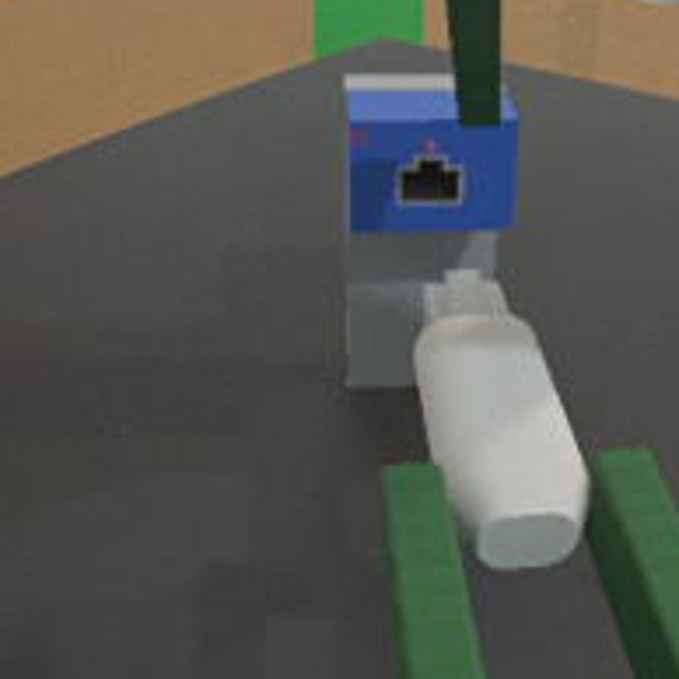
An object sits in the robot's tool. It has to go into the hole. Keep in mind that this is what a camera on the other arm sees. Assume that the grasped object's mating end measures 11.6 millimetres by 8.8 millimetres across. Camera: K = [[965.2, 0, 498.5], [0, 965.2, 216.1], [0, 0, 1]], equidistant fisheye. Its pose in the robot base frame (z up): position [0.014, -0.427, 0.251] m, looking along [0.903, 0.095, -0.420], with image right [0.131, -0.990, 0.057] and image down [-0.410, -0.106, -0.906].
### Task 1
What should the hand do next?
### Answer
It's lined up and straight, so slide it straight in.
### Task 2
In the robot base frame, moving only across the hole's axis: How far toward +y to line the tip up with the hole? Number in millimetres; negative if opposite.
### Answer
0.0
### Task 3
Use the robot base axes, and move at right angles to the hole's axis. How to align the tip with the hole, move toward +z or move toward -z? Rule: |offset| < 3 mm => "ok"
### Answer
ok
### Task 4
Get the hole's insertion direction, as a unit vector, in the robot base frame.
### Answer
[0.95, 0.30, 0.00]
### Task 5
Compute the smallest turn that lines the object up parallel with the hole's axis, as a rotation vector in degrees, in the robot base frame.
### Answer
[0, 0, 0]
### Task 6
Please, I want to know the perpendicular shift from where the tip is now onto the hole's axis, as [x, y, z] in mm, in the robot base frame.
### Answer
[0.0, 0.0, 0.1]
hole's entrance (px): [429, 185]
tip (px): [460, 299]
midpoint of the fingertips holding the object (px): [512, 490]
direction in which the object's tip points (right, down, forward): [-0.17, -0.42, 0.89]
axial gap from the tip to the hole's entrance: 46.1 mm
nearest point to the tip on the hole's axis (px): [460, 299]
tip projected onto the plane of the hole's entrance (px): [429, 185]
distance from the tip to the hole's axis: 0.1 mm
